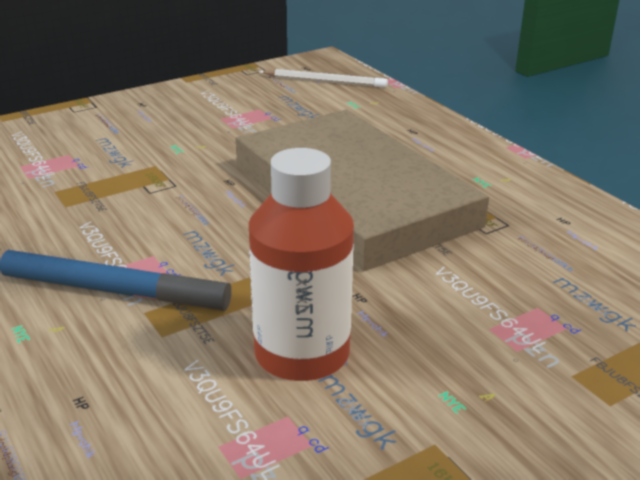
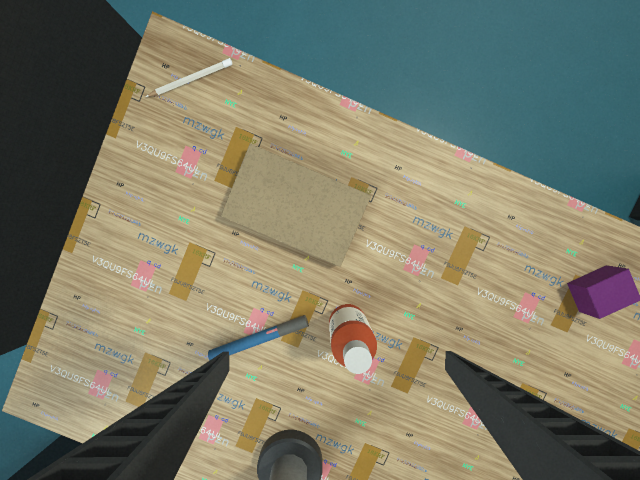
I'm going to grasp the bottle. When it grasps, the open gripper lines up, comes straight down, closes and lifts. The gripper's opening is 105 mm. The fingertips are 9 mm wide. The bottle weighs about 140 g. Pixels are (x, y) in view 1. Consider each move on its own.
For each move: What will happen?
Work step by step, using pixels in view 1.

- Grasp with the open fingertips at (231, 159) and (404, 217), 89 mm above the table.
Way in: clear.
The fingers overlap it by 24 mm from their tips.
They meet a corner or a slope.
That's too steep for friction to hold.
Answer: It slips out as the fingers close.

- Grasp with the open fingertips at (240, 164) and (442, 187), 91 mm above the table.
Way in: clear.
Between the pads: nothing. They close 9 mm to the side of it.
Answer: The fingers miss it, and close on air.
